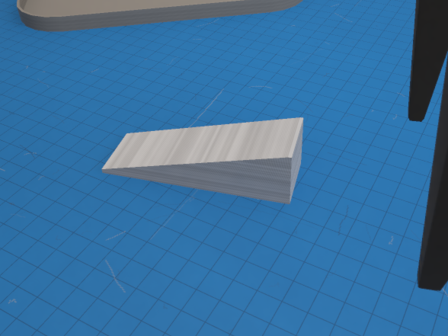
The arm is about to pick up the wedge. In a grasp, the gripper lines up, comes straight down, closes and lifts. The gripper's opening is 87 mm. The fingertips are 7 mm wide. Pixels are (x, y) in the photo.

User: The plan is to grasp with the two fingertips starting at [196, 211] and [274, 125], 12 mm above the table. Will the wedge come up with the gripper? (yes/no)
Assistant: yes
